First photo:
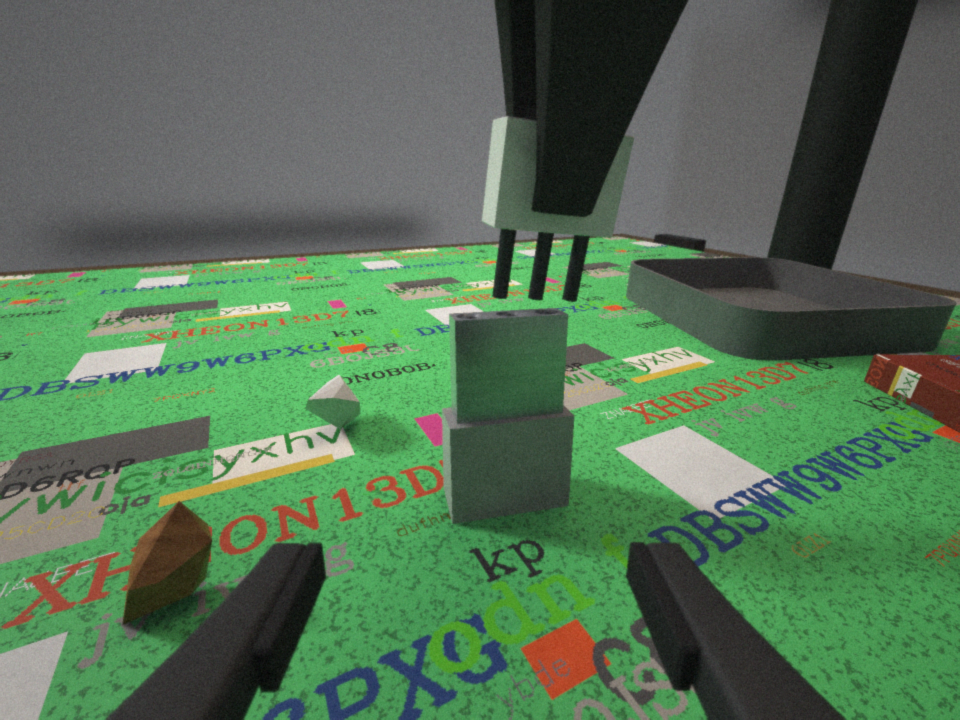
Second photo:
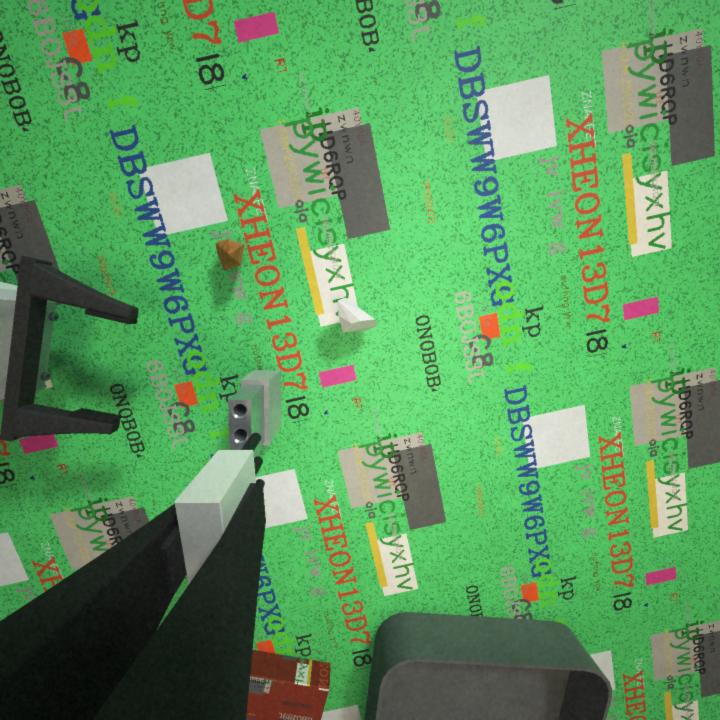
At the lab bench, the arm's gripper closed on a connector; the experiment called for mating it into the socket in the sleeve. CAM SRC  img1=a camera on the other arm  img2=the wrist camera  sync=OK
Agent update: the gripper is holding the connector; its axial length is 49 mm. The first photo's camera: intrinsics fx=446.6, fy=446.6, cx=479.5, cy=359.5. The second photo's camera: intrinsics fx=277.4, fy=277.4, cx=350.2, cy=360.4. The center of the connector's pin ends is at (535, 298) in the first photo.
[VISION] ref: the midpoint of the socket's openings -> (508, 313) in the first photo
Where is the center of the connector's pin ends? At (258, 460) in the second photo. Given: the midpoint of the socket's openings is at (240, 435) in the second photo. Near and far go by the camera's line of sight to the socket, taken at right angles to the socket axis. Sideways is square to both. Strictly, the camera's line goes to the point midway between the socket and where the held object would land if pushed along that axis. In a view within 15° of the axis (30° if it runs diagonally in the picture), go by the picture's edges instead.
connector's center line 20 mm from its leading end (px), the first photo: (546, 234)
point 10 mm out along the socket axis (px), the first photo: (508, 279)
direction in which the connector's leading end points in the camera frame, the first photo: [-0.11, 0.91, 0.39]
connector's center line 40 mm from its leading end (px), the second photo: (218, 531)
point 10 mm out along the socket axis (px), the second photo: (233, 444)
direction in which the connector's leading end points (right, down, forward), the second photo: [0.00, -0.23, 0.97]
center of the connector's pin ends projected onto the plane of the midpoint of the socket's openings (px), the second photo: (259, 458)
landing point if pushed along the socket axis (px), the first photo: (535, 306)

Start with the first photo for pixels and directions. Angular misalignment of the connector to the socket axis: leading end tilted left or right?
left

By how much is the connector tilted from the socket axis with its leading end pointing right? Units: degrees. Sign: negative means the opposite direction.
-7.2

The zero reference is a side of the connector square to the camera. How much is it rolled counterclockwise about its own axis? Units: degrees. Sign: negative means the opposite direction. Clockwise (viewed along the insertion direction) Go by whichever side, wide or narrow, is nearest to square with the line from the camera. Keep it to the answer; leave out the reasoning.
23.9

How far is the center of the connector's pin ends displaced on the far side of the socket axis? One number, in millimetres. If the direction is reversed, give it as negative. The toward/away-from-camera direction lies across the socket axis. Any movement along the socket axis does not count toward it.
11.7

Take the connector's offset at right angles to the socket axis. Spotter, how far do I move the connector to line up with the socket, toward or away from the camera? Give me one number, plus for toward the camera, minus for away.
+11.7 mm

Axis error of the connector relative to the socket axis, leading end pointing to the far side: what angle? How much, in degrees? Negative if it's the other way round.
4.5

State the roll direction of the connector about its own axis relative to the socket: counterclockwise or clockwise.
counterclockwise

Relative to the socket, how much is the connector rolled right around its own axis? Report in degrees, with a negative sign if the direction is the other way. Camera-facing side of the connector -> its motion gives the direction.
2.1
